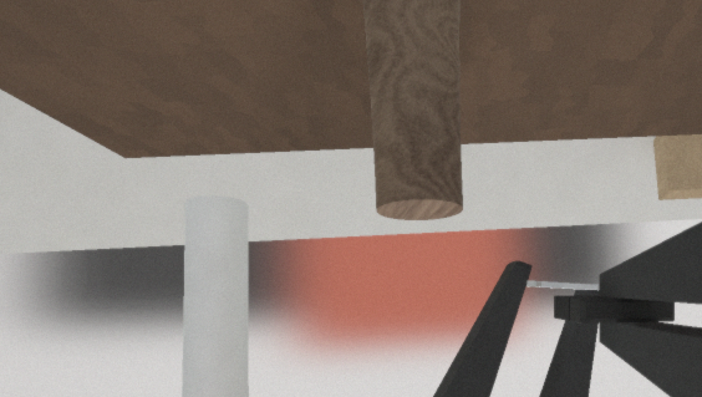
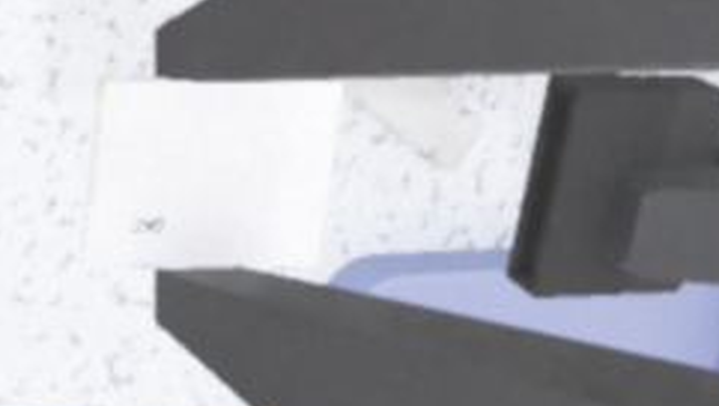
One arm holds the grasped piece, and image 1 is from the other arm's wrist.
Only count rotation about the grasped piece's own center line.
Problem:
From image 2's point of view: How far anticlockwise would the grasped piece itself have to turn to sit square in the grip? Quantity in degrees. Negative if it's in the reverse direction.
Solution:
16
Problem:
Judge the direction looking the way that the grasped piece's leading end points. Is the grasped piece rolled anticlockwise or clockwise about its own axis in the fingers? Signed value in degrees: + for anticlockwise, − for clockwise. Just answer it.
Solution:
-16
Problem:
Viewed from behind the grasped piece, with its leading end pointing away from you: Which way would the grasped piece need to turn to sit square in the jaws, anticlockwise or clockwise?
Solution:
Anticlockwise
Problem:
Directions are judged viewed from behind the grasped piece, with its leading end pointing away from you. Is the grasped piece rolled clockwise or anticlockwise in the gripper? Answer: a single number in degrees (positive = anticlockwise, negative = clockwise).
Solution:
-16
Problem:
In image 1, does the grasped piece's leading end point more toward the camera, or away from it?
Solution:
Toward
